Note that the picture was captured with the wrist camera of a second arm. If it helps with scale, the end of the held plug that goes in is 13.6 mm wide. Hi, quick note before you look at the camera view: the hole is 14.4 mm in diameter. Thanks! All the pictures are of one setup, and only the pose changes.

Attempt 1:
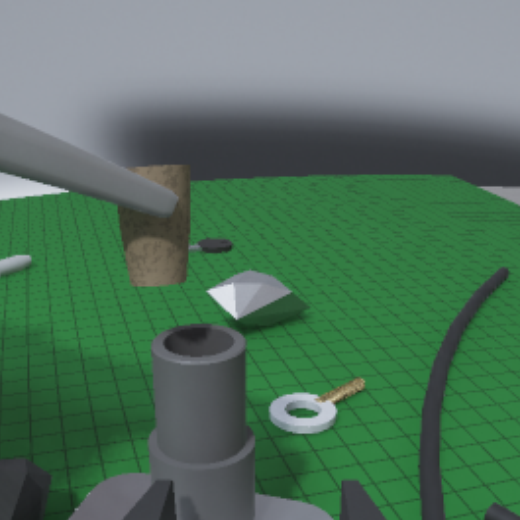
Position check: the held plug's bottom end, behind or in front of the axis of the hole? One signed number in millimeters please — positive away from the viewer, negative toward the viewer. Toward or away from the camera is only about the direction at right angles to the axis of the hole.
-1
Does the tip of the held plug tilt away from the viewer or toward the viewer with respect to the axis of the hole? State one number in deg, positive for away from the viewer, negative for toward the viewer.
-12
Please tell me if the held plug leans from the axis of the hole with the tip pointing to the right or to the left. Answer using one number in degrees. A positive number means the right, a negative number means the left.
+2
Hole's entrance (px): (198, 341)
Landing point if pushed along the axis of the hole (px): (161, 345)
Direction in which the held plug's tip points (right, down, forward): [0.03, 0.94, 0.34]

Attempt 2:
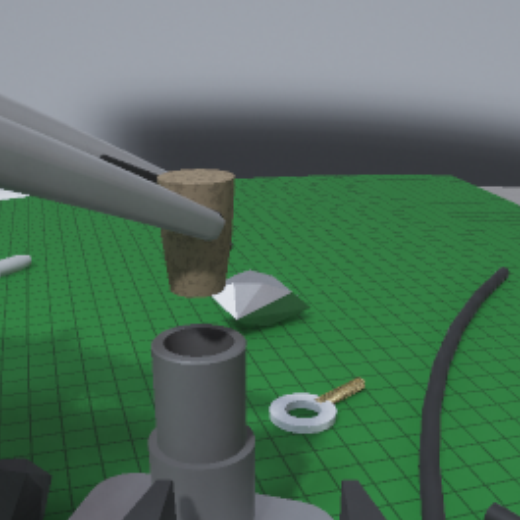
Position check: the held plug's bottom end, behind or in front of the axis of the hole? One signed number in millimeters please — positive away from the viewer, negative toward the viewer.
0
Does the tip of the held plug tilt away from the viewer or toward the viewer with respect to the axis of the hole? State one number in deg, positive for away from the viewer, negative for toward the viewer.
0
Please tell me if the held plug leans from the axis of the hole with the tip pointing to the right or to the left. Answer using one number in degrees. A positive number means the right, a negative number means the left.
0
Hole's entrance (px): (198, 341)
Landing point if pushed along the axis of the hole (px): (198, 341)
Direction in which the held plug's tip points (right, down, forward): [-0.03, 0.85, 0.52]

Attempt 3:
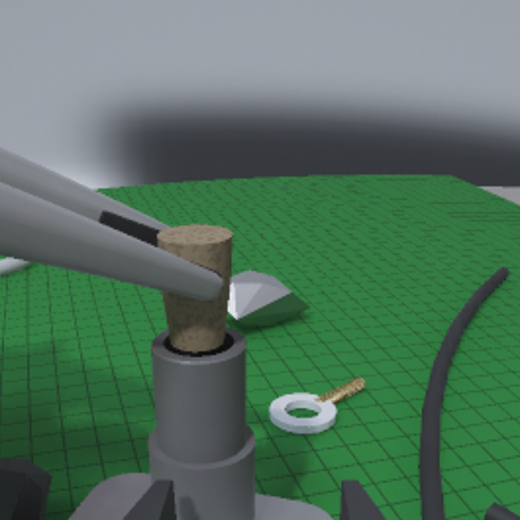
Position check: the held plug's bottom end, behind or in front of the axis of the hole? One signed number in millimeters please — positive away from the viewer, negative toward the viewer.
0
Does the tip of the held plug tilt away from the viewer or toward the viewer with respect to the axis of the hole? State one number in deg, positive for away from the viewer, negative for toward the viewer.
0
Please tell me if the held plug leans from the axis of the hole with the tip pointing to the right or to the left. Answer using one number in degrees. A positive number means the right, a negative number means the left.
0
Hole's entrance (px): (198, 341)
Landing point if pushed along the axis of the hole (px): (197, 341)
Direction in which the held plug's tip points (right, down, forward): [-0.03, 0.86, 0.52]

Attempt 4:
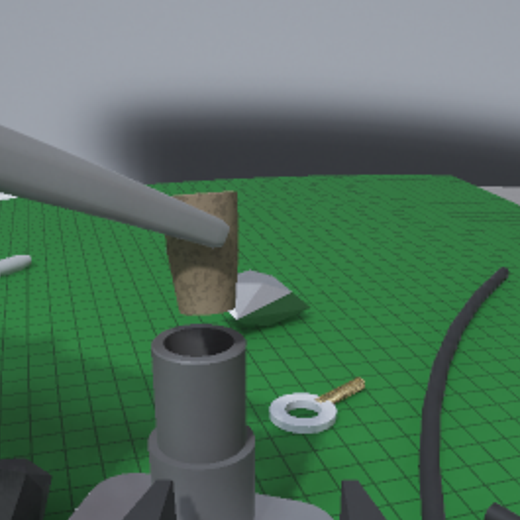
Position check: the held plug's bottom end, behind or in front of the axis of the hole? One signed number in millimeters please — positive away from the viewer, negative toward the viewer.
-4
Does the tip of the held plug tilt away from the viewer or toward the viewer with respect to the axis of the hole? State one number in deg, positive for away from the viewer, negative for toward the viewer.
-12
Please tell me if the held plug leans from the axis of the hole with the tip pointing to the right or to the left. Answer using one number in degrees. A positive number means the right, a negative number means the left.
+3
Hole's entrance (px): (198, 341)
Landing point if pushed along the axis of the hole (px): (208, 349)
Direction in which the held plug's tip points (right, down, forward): [0.05, 0.94, 0.35]
